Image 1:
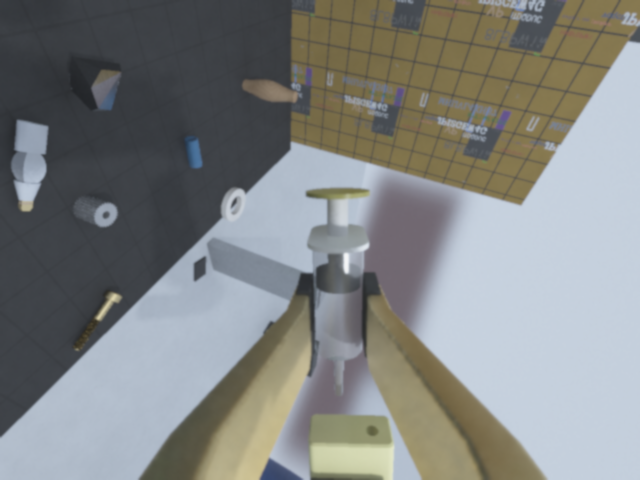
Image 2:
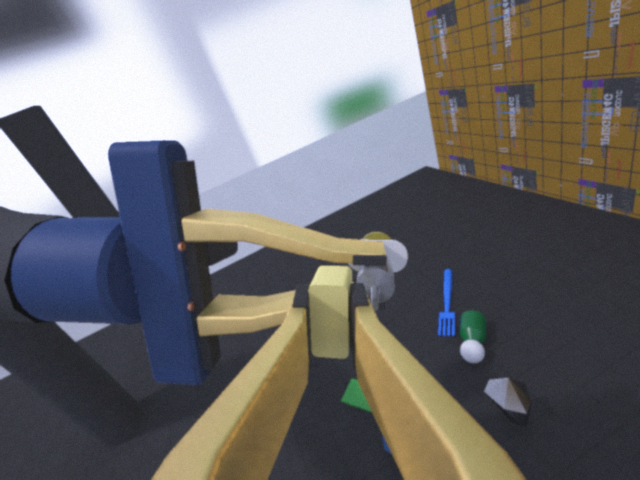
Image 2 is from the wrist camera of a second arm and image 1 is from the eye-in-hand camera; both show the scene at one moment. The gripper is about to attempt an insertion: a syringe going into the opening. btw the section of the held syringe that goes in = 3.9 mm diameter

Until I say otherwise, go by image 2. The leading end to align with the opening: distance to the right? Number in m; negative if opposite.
-0.018

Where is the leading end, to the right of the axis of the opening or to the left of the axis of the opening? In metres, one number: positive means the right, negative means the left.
0.018

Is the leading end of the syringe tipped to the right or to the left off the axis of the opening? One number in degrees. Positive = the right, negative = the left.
0

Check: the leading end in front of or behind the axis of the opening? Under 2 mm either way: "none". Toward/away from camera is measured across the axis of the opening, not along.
behind
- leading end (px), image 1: [338, 393]
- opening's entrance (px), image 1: [372, 430]
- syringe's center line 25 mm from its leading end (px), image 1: [338, 337]
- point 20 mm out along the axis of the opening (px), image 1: [373, 381]
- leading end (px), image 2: [374, 307]
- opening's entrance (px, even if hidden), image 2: [333, 281]
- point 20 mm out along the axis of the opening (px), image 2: [339, 264]
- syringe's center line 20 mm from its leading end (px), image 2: [375, 287]
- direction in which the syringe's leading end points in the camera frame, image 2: [-0.18, 0.28, -0.94]
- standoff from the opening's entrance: 0.001 m
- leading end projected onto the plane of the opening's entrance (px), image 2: [374, 308]
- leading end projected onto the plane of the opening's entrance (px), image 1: [338, 395]
